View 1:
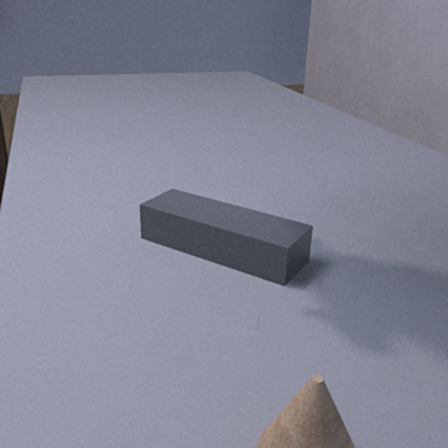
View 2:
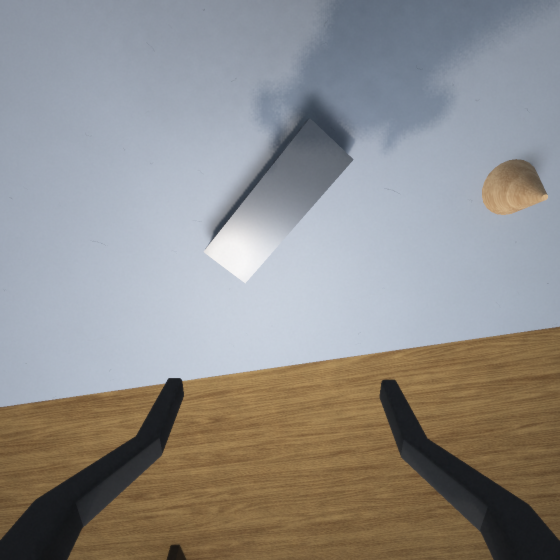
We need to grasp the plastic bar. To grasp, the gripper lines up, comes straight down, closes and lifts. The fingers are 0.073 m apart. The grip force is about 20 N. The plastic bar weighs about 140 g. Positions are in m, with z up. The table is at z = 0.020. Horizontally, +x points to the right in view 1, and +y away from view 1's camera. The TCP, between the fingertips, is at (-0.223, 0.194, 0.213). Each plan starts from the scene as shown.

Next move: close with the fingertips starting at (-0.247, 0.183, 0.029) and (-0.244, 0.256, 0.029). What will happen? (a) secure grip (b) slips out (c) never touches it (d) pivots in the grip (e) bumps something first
b

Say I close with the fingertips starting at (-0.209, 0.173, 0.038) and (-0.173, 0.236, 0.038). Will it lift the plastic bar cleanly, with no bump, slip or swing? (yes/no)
yes

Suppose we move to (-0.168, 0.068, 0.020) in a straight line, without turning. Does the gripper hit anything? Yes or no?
Yes

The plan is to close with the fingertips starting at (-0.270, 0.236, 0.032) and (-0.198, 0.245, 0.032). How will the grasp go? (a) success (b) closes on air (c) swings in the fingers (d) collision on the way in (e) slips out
e

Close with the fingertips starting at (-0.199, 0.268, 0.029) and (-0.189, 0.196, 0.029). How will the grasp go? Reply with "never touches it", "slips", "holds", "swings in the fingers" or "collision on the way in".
collision on the way in

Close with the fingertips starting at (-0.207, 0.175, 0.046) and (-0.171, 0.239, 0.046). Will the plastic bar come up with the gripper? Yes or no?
Yes

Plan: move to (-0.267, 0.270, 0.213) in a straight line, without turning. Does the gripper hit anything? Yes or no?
No

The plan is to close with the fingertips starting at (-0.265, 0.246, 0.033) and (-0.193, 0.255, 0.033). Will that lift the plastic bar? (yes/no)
no

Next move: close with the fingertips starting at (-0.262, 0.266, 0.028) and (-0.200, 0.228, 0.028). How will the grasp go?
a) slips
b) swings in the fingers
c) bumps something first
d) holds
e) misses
c

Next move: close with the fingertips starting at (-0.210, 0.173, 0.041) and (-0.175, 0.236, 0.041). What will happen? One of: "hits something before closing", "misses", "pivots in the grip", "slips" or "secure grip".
secure grip
